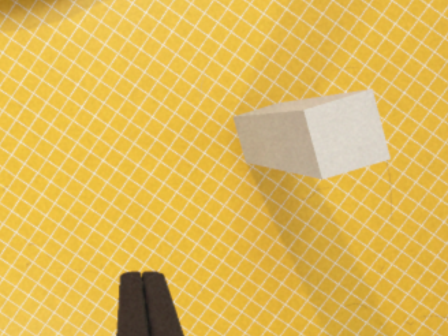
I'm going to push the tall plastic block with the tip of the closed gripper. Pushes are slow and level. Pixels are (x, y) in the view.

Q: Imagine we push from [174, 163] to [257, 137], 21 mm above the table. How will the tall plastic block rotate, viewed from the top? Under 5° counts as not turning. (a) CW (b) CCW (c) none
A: c
